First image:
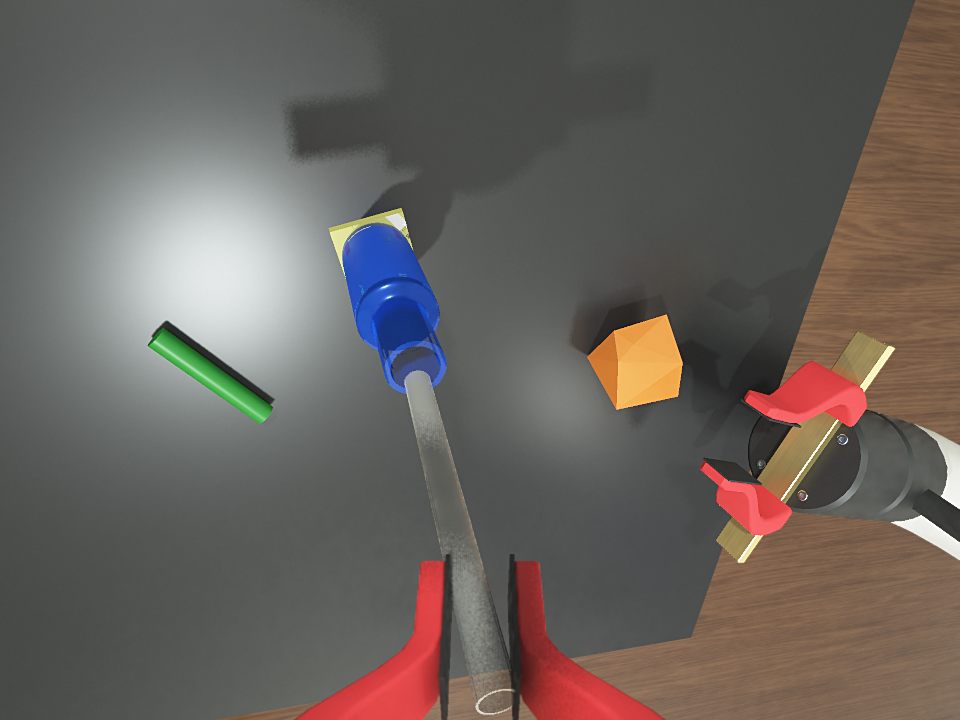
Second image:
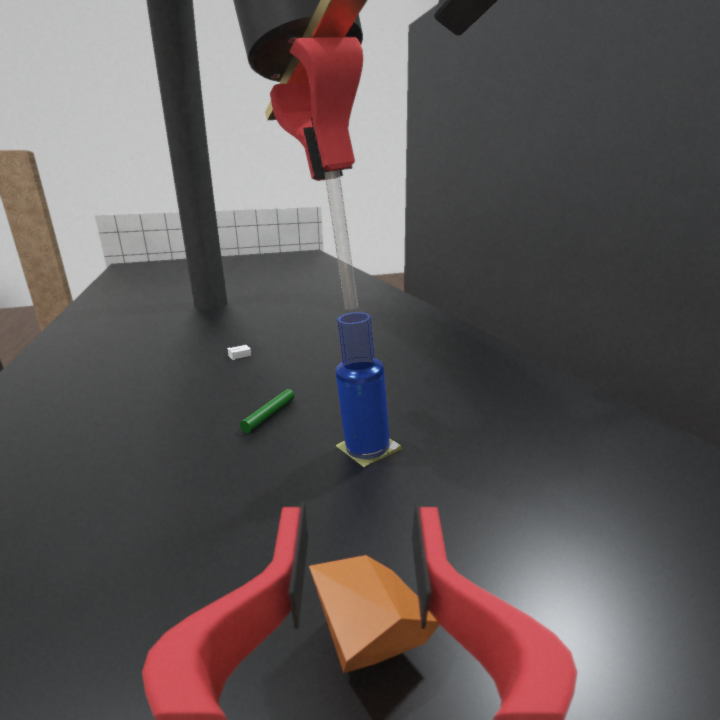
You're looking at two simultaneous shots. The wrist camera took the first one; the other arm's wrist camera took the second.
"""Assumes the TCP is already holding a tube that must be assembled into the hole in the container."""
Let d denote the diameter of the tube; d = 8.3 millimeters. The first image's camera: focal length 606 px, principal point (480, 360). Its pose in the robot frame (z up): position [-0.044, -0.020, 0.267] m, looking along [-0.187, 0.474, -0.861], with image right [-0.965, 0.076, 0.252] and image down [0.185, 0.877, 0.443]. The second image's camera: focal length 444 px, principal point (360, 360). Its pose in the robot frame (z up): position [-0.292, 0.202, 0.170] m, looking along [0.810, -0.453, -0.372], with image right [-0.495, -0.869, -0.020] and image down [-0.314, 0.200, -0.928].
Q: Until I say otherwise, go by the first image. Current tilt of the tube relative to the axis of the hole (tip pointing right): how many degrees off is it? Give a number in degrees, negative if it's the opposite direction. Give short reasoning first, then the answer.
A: Tip at (417, 381)
50 mm back along its center line: (445, 494)
If it were straight, that would be at (454, 490)
The difference has a component of 9.5 px left
At about 3.99 px/mm, that's 9.5 / 3.99 = 2.4 mm
Its rear end leans asin(2.4 / 50) = 3° that way, so its tip points right
Answer: 3
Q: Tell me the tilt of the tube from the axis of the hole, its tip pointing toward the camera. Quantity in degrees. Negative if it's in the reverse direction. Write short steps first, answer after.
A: Tip at (417, 381)
50 mm back along its center line: (445, 494)
If it were straight, that would be at (454, 490)
The difference has a component of 1.1 px away from the camera
At about 2.79 px/mm, that's 1.1 / 2.79 = 0.4 mm
Its rear end leans asin(0.4 / 50) = 0° that way
Answer: 0
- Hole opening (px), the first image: (415, 368)
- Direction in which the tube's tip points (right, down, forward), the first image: [-0.23, -0.54, 0.81]
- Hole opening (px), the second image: (354, 317)
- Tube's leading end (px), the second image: (351, 307)
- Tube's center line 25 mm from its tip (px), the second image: (345, 267)
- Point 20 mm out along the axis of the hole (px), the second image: (350, 286)
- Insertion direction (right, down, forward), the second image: [0.10, 0.90, 0.42]
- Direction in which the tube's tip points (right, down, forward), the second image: [0.13, 0.91, 0.39]
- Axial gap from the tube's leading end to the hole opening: 6.7 mm
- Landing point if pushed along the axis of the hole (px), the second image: (352, 317)
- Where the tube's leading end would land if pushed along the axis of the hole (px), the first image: (413, 370)
